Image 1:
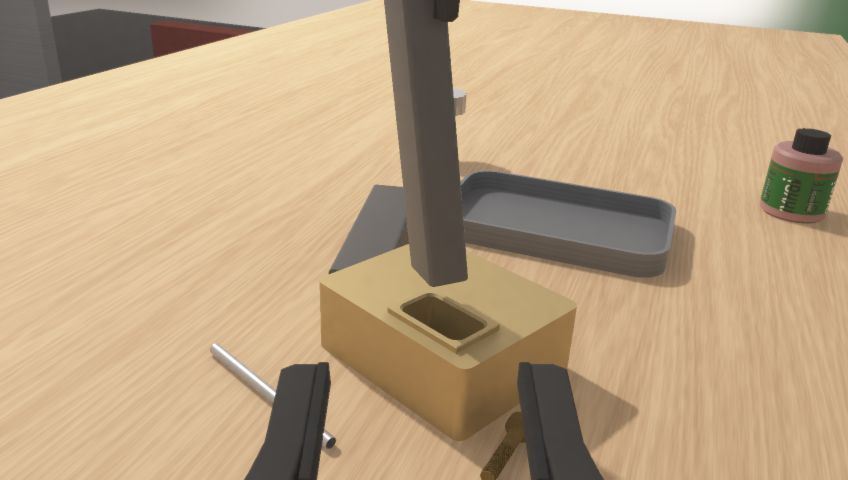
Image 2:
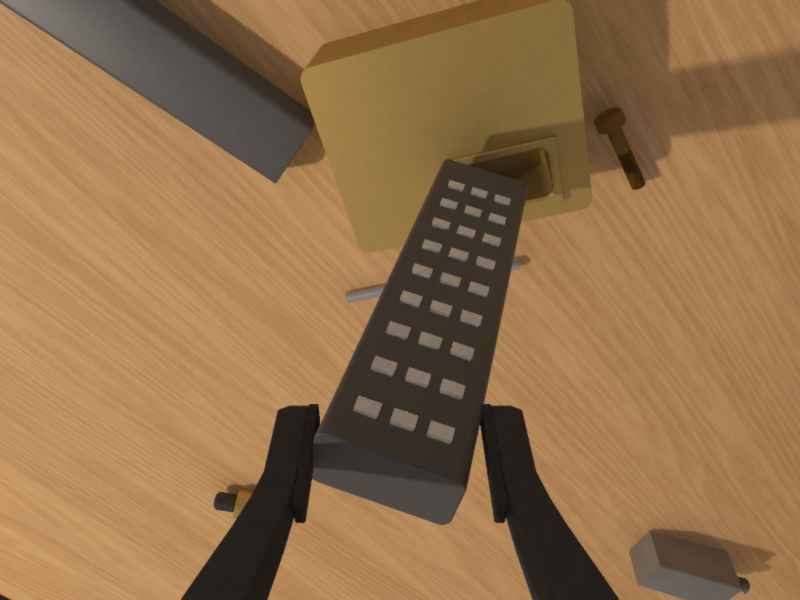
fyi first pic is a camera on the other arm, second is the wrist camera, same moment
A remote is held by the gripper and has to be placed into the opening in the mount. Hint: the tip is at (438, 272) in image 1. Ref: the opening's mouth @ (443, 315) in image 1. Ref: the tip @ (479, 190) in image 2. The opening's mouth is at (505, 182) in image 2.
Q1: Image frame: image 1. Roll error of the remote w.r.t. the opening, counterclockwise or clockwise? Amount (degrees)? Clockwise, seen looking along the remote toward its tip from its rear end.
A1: Clockwise, 27 degrees

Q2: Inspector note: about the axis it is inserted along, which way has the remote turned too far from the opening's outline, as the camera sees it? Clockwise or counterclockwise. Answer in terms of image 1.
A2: clockwise

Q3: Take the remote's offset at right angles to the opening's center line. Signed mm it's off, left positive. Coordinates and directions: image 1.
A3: 3 mm

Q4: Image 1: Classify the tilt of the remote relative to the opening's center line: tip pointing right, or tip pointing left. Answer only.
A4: Right

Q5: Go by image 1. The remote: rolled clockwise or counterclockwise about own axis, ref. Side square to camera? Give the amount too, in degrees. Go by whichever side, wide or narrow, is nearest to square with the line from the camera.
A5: Counterclockwise, 16 degrees

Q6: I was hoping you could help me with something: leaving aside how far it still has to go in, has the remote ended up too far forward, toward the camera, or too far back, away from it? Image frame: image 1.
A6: back

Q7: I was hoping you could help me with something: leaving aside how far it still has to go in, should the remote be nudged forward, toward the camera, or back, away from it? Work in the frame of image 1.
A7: forward

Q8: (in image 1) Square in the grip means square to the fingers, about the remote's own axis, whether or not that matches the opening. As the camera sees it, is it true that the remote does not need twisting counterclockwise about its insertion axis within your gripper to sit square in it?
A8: No

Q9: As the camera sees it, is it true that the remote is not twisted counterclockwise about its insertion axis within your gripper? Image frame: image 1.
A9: Yes

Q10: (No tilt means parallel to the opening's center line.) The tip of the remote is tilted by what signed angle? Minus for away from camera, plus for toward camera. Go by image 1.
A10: +8°
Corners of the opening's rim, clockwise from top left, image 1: (398, 307), (431, 292), (488, 323), (456, 341)
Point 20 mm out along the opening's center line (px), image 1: (445, 272)
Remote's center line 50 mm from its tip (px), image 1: (427, 154)
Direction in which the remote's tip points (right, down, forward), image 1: [0.09, 0.95, 0.30]
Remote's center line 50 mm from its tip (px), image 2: (453, 272)
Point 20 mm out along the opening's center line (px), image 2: (510, 207)
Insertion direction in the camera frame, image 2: [0.06, -0.58, 0.81]
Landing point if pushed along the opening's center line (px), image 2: (478, 174)
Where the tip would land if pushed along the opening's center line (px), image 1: (437, 302)
